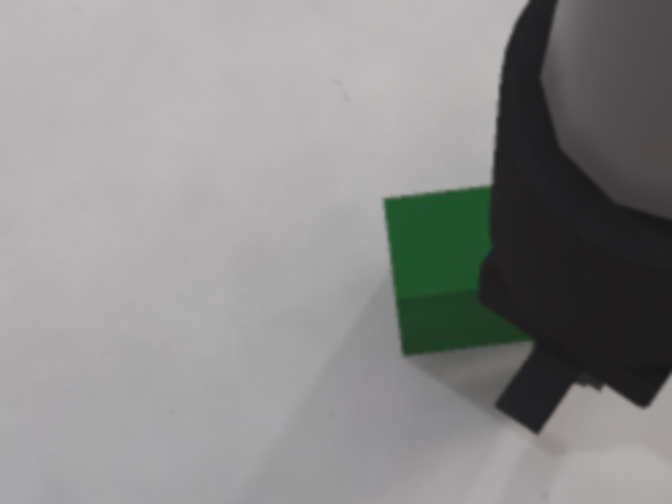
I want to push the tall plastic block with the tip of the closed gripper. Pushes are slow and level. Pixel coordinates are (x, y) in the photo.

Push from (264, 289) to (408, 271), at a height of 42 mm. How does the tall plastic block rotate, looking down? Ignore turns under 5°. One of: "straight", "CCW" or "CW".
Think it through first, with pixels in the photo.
In the photo, it goes mostly right.
The center of mass is at (472, 272). Projected to the push's height, it's at (472, 263).
The push's line passes through the center of mass.
Pushing right, through the center of mass, slides it with almost no turn.
Answer: straight
